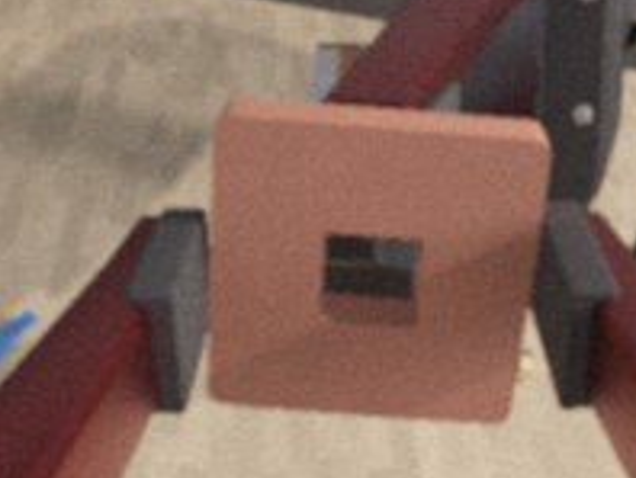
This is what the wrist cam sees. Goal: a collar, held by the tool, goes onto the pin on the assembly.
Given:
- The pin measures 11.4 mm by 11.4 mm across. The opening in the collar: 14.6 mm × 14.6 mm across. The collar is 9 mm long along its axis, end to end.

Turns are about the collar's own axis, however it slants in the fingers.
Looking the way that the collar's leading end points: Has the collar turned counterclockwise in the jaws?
No

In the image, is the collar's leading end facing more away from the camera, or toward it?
Away
